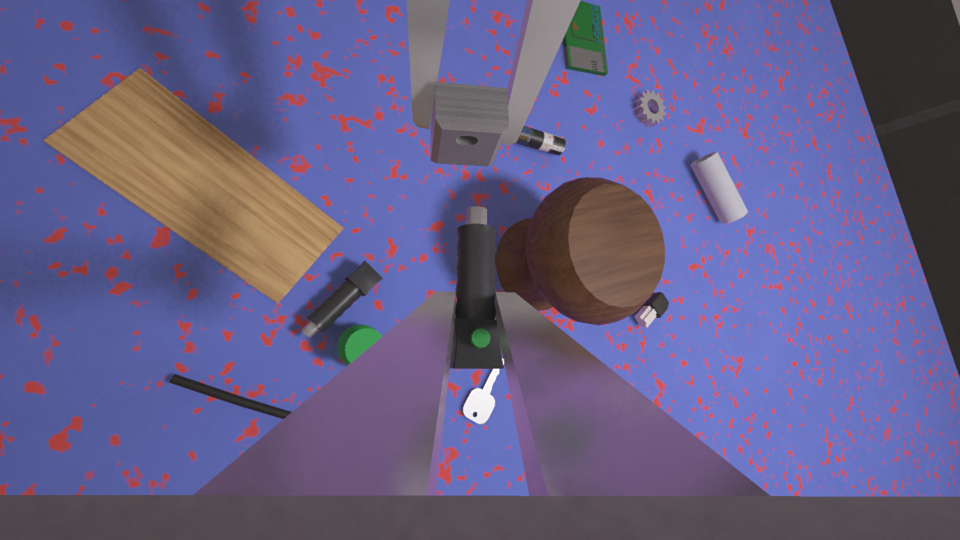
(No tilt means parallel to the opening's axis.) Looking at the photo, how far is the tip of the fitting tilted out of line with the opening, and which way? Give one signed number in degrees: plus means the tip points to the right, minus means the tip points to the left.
2°

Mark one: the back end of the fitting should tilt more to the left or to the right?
right

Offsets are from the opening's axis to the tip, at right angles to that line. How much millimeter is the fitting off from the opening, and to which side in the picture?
2.7 mm to the right

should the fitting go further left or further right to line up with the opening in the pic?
further left

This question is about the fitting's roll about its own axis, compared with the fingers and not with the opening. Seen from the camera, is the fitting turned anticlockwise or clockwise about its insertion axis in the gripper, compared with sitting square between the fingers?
Clockwise

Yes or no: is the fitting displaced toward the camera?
No

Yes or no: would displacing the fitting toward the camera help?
Yes

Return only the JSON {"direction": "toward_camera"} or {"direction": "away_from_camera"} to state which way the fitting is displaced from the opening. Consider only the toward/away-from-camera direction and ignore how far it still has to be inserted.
{"direction": "away_from_camera"}
